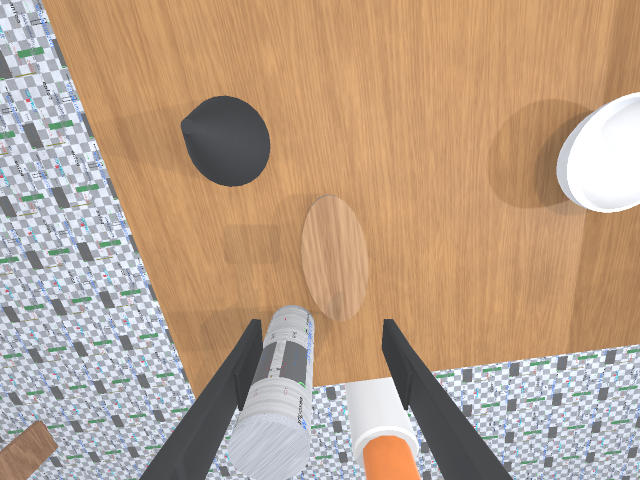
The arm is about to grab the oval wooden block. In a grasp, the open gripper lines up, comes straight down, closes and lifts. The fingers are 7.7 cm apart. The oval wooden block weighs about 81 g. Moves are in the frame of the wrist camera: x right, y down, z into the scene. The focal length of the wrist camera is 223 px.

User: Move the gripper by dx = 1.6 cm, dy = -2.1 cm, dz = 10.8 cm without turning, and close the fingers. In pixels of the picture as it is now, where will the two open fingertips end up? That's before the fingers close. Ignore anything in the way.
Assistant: (300, 274) and (369, 274)

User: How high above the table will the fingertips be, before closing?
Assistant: 0.5 cm

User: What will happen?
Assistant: It's held firmly, and lifts cleanly.

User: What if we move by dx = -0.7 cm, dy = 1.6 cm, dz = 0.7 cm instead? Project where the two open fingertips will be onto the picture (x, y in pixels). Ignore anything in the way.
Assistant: (255, 353) and (369, 353)

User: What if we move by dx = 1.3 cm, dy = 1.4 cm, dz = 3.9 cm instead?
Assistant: (290, 330) and (384, 330)

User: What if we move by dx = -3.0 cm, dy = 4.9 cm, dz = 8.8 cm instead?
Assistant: (255, 345) and (329, 345)

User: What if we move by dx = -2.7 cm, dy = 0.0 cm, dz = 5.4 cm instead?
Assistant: (247, 307) and (334, 307)
